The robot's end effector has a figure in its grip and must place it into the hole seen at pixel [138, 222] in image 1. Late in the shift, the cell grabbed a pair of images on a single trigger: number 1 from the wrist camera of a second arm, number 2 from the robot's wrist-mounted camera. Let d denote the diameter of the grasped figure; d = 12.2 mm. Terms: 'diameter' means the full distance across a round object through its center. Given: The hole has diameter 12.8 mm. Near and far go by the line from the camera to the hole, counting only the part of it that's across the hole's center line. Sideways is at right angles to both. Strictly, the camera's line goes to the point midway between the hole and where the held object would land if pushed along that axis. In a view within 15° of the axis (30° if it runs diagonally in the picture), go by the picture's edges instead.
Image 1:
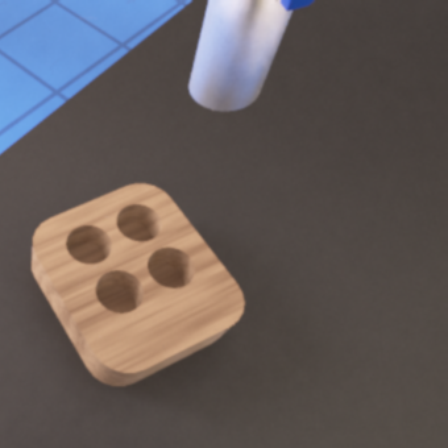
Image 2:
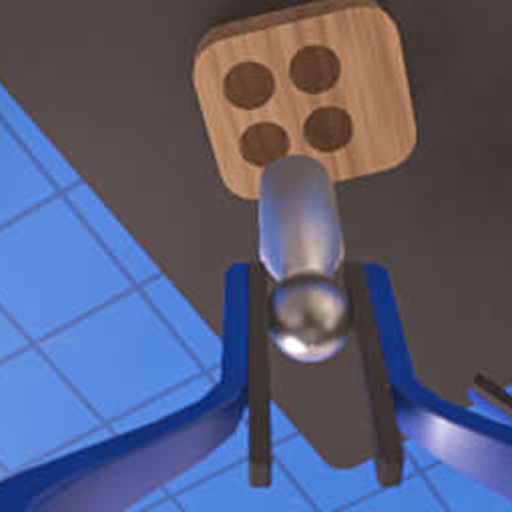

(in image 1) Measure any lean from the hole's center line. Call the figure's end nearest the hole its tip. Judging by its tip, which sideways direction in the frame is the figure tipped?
Right
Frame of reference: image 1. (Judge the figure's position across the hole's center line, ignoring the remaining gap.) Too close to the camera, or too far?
Too close.
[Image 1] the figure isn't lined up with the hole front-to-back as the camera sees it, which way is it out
forward, toward the camera
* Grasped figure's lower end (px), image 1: (223, 88)
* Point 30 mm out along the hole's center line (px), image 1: (170, 144)
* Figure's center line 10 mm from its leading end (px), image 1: (239, 36)
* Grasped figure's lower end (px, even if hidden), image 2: (295, 183)
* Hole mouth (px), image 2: (249, 85)
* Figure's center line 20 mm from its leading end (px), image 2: (304, 273)
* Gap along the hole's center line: 49.0 mm
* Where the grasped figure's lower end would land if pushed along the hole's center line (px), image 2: (272, 76)
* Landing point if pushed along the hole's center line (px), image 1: (153, 237)
